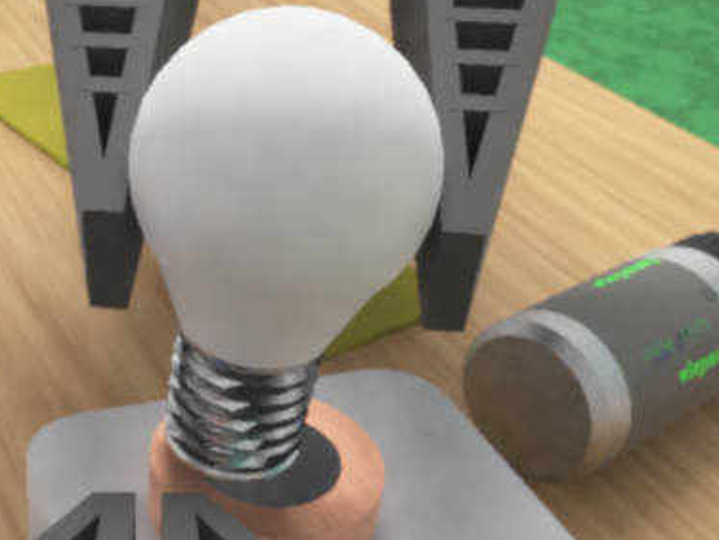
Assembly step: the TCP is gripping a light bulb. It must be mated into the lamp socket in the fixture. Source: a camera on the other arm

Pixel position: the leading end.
(231, 438)

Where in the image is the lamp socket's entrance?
(267, 457)

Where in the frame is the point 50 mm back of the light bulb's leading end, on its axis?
(307, 43)

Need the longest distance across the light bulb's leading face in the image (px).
128 px

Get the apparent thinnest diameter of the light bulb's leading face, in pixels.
82 px

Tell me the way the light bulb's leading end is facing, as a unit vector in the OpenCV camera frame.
[-0.11, 0.83, 0.55]

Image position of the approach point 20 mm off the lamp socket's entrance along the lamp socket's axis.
(285, 315)

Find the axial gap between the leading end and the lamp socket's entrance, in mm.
1.1 mm

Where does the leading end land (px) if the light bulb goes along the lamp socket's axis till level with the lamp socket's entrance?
(230, 445)

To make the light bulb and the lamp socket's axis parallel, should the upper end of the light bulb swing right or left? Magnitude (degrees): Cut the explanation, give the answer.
Left, 4°

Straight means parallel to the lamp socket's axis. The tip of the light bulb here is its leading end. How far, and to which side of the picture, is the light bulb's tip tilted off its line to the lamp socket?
4° to the left

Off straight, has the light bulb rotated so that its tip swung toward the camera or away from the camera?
Away from the camera

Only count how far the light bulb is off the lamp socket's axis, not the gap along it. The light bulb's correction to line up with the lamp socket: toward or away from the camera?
Toward

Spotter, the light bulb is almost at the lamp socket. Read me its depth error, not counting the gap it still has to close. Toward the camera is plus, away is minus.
-1.2 mm

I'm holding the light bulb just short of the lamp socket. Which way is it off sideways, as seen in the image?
Left.

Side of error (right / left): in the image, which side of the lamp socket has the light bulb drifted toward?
Left
